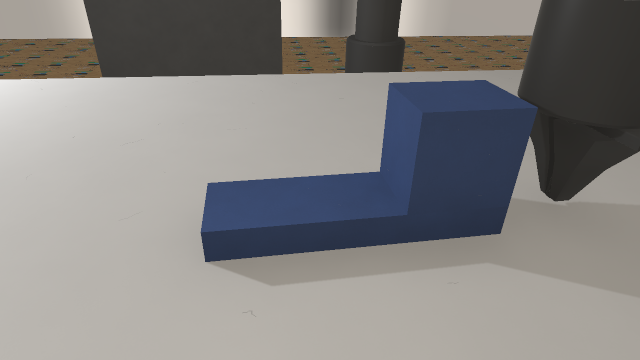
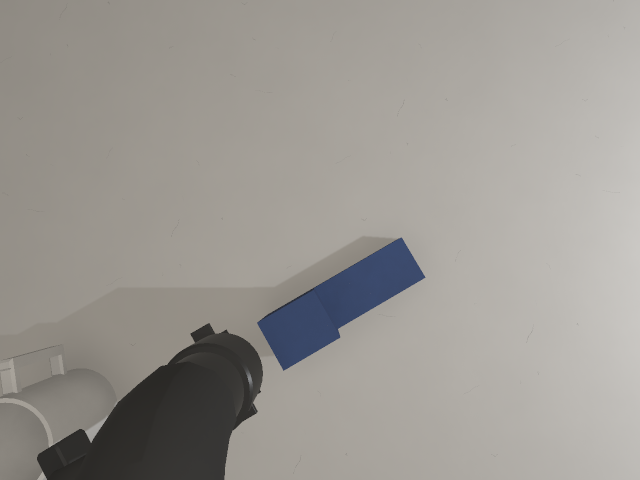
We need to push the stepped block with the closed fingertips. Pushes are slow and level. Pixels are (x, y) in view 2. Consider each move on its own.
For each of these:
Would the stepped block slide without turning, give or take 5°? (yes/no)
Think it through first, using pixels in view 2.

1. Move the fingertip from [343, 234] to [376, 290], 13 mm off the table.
Center of mass: [322, 311]
Looking along the push, its line passes 56 mm left of the center of mass.
Pushing on the left turns it clockwise.
Answer: no

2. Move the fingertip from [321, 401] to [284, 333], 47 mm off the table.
Center of mass: [322, 311]
Looking along the push, its line passes 40 mm left of the center of mass.
Pushing on the left turns it clockwise.
Answer: no

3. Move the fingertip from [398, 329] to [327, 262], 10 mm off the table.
Center of mass: [322, 311]
Looking along the push, its line passes 37 mm right of the center of mass.
Pushing on the right turns it counterclockwise.
Answer: no
